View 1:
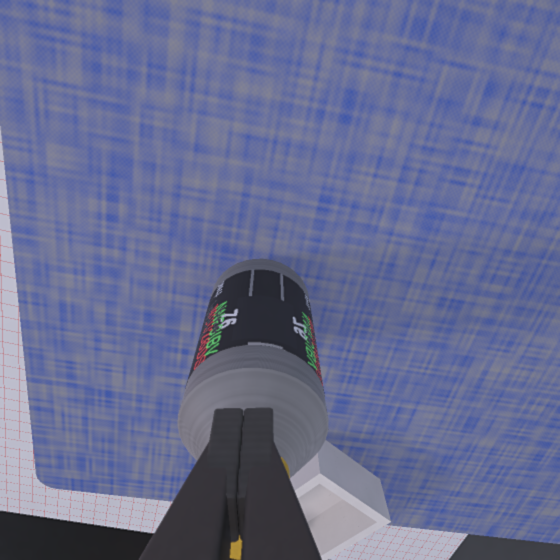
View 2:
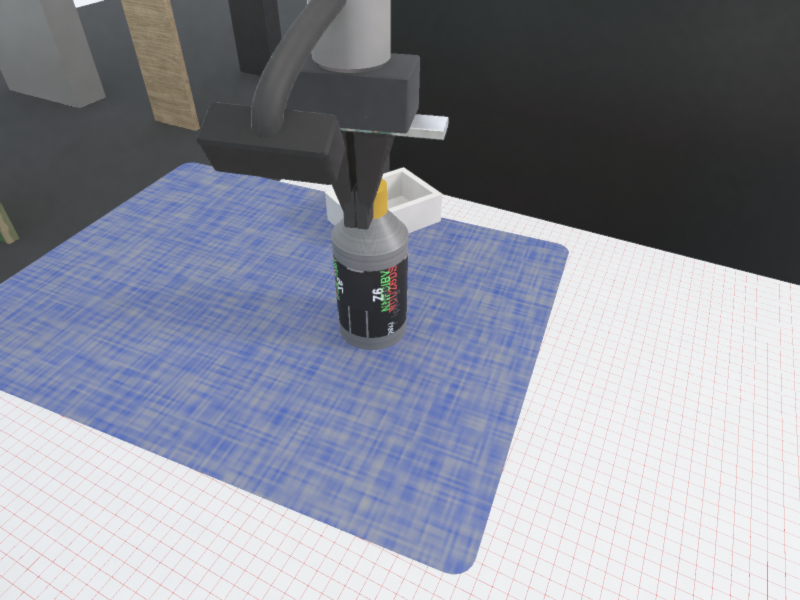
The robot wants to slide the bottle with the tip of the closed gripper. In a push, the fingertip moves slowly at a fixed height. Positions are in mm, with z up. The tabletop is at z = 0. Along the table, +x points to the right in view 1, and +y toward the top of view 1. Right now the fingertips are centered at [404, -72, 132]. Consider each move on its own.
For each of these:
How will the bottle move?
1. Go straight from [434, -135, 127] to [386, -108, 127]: It starts to tip over.
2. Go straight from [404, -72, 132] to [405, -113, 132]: It starts to tip over.
